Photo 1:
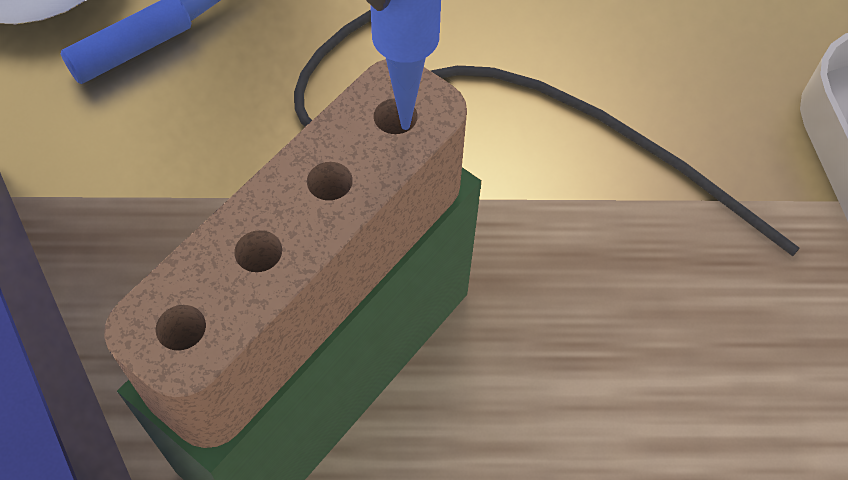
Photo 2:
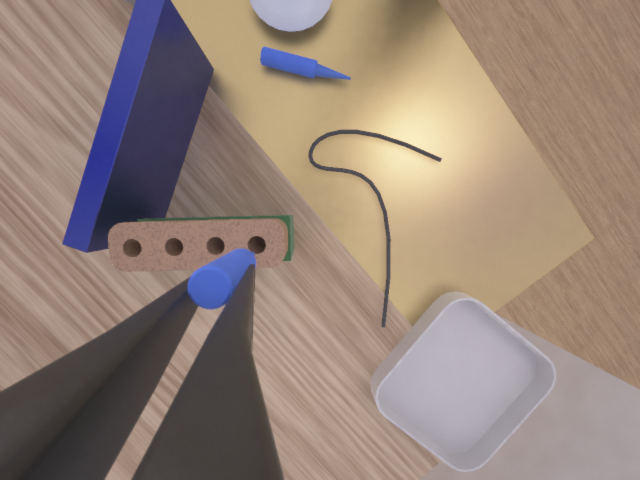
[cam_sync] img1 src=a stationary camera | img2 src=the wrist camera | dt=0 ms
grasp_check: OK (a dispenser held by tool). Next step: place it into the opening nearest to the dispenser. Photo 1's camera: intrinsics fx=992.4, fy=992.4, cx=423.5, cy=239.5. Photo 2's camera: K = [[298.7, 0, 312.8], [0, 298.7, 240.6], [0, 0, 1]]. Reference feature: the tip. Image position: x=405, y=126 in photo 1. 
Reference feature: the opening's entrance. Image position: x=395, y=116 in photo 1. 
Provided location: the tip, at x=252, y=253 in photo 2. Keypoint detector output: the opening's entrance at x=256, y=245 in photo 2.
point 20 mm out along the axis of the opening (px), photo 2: x=251, y=248
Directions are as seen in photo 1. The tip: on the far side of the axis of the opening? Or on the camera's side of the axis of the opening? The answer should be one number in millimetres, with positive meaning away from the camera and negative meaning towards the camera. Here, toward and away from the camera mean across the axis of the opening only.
-4.9
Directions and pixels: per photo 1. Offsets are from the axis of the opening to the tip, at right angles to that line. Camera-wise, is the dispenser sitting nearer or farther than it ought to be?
nearer
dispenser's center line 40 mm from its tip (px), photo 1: x=405, y=18
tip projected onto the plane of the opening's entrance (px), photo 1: x=405, y=131
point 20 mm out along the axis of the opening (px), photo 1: x=394, y=66
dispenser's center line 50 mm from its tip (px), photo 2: x=233, y=269
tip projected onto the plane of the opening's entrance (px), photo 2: x=253, y=253
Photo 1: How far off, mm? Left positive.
-2.6 mm
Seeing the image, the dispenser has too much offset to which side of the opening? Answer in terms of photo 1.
The right
